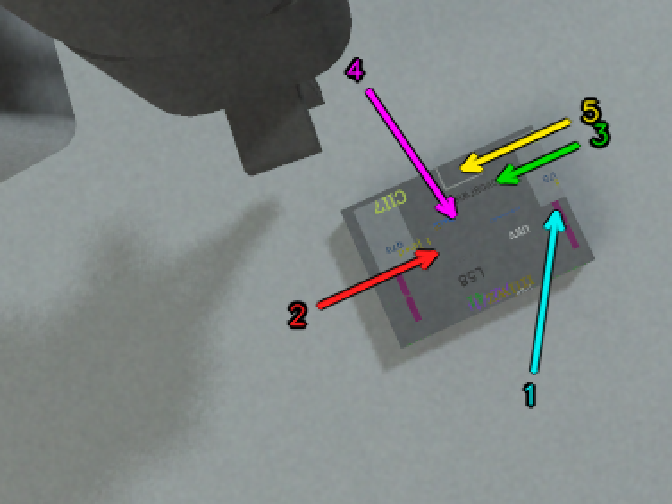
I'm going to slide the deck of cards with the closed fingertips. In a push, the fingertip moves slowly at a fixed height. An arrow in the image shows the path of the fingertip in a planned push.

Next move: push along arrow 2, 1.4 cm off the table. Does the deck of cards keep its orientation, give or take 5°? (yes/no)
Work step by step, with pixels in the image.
The push goes from (320, 305) to (434, 254).
In the image, it goes mostly right.
The center of mass is at (467, 237).
The push's line passes through the center of mass.
Pushing right, through the center of mass, slides it with almost no turn.
Answer: yes
